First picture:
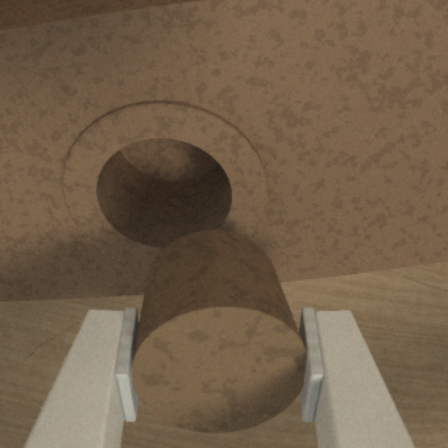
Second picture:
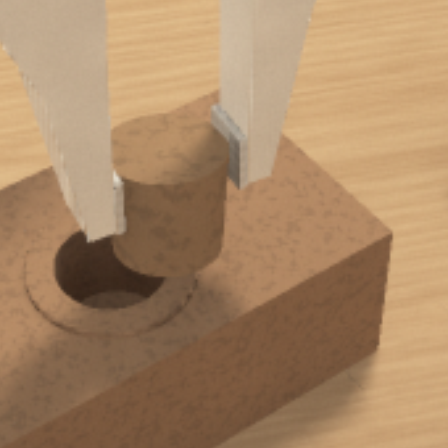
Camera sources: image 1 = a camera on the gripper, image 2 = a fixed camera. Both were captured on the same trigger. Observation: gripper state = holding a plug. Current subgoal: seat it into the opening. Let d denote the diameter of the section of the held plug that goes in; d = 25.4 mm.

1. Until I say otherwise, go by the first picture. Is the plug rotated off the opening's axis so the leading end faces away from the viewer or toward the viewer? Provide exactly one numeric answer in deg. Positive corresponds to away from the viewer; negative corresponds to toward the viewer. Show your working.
Leading end at [211, 285]
20 mm back along its center line: [218, 357]
If it were straight, that would be at [210, 371]
The difference has a component of 12.5 px toward the viewer
At about 3.84 px/mm, that's 12.5 / 3.84 = 3.3 mm
Its back end leans asin(3.3 / 20) = 9° that way, so its leading end points away from the viewer
Final answer: 9

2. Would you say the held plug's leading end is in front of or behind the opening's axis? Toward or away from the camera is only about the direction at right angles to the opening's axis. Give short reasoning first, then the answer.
The first picture: leading end at [211, 285], opening at [163, 196]
The second picture: leading end at [167, 241], opening at [110, 264]
Let g be the gap along the axis, d the offset away from the first picture's camera, and s the offset to the right in the first picture
s ≈ 10.0 mm
In the first picture it looks 15.2 mm out along the axis: 0.59 g + 0.8 d - 0.06 s = 15.2
In the second picture it looks 4.0 mm out along the axis: 0.67 g - 0.71 d + 0.22 s = 4.0
Solving: g = 13.3 mm, d = 10.0 mm
Final answer: behind

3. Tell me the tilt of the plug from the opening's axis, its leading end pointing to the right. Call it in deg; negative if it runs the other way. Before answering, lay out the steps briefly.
Leading end at [211, 285]
20 mm back along its center line: [218, 357]
If it were straight, that would be at [210, 371]
The difference has a component of 7.1 px to the right
At about 6.31 px/mm, that's 7.1 / 6.31 = 1.1 mm
Its back end leans asin(1.1 / 20) = 3° that way, so its leading end points to the left
Final answer: -3
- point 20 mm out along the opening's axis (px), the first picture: [154, 267]
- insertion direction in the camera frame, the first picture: [0.00, -0.50, 0.87]
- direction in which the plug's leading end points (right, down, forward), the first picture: [-0.07, -0.36, 0.93]
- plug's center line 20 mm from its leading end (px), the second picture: [165, 164]
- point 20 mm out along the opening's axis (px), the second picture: [107, 201]
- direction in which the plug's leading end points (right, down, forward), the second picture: [0.05, 0.89, 0.45]
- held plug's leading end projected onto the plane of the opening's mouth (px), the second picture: [168, 282]
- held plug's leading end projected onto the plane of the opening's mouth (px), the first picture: [212, 240]
